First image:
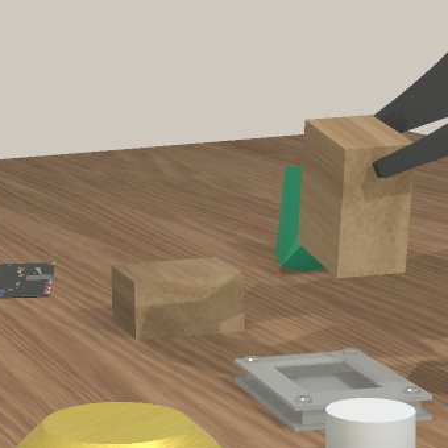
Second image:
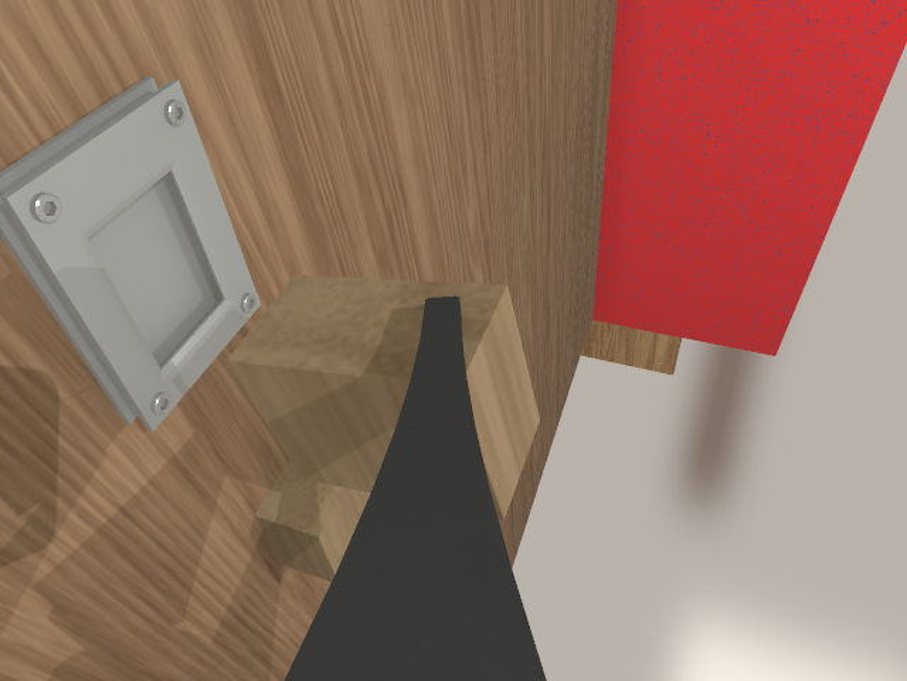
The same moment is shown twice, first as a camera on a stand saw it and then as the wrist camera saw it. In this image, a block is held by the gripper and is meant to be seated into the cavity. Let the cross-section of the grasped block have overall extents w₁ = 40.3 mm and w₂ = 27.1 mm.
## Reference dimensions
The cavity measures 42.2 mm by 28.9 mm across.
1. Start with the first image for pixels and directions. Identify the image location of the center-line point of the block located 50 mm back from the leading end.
(358, 133)
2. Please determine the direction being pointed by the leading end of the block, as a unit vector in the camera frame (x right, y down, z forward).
[0.03, 0.93, 0.36]
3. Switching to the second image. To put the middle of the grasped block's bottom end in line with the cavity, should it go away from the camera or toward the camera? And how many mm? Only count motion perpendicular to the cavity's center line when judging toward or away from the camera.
away, 0.3 mm
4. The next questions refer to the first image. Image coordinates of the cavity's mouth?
(326, 374)
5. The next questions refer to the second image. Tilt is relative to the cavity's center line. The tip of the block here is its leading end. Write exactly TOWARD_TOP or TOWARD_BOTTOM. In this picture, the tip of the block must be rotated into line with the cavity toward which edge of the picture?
TOWARD_TOP
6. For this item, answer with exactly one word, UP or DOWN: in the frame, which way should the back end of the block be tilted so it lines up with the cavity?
DOWN
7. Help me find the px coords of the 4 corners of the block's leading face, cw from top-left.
(294, 274), (354, 394), (304, 479), (226, 360)
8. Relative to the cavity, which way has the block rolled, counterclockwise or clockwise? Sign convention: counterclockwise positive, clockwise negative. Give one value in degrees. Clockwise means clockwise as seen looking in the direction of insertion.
1
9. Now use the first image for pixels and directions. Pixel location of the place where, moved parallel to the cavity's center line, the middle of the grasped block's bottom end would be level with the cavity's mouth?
(349, 364)
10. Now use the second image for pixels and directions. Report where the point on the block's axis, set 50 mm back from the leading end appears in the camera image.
(501, 406)
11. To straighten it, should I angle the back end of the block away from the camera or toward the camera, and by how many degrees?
Away from the camera, 8 degrees
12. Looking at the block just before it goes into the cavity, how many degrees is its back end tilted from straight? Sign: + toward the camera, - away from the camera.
+8°
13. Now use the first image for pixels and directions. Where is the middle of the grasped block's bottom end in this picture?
(350, 257)
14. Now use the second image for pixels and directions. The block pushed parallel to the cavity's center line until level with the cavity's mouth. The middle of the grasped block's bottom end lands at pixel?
(150, 341)
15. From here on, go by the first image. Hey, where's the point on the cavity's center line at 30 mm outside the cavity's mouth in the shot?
(326, 299)
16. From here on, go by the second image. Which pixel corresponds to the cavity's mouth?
(169, 273)
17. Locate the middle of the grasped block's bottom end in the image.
(299, 380)
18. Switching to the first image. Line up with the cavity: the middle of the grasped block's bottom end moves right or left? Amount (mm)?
left, 9.0 mm
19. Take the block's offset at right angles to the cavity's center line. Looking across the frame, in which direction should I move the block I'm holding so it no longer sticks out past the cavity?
To the left.
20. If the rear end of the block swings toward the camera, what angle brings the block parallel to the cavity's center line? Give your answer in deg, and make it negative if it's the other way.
-9
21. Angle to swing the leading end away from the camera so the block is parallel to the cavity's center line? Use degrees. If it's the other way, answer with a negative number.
-9
